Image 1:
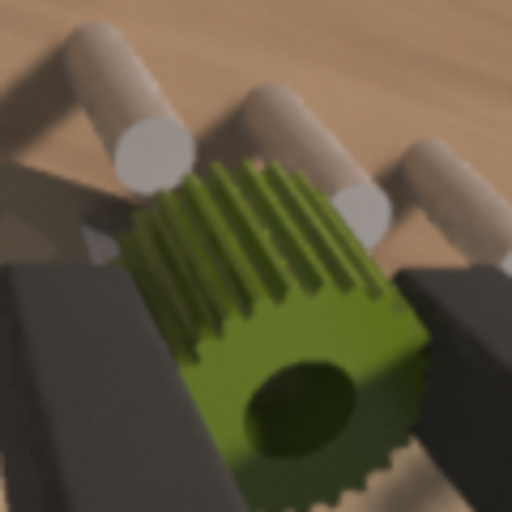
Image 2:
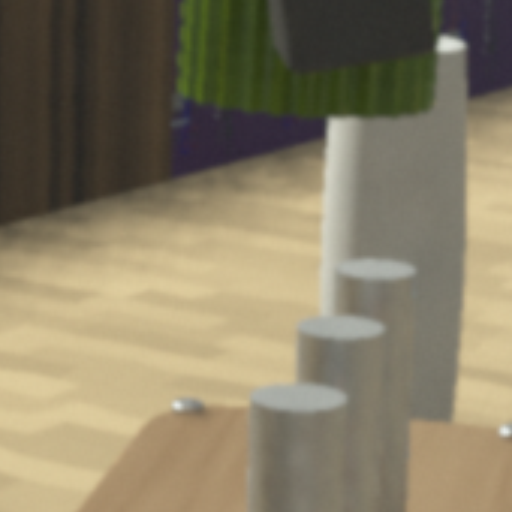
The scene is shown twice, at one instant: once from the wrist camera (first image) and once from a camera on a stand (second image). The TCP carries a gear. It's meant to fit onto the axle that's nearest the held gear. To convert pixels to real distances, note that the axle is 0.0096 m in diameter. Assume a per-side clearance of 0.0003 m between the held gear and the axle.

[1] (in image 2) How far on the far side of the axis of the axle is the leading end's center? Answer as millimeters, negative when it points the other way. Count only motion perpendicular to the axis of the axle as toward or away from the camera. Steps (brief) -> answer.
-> Image 2: leading end at (305, 98), axle at (298, 396)
Image 1: leading end at (225, 275), axle at (154, 156)
Let g be the gap along the axis, d the offset away from image 2's camera, and s the offset to the right in image 2
s ≈ -0.1 mm
In image 2 it looks 28.7 mm out along the axis: 0.96 g + 0.28 d = 28.7
In image 1 it looks 0.1 mm across the axis (right is positive): 0.73 d - 0.68 s = 0.1
Solving: g = 29.9 mm, d = 0.0 mm
=> 0.0
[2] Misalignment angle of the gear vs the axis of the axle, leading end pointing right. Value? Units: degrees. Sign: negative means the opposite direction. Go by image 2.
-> -2
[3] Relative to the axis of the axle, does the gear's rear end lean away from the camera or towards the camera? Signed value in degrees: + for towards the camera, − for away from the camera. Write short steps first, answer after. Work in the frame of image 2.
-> If it were straight, the gear would be seen about 80° from end-on
It's seen about 82° from end-on
Its rear end leans 82 - 80 = 2° away from the camera, so its leading end points towards the camera
=> -2
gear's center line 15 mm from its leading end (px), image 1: (271, 358)
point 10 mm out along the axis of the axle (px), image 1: (175, 192)
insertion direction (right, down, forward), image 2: [-0.02, 0.98, 0.17]
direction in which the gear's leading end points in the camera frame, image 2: [-0.06, 0.99, 0.15]
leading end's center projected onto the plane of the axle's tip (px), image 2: (296, 396)
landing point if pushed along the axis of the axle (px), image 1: (155, 155)
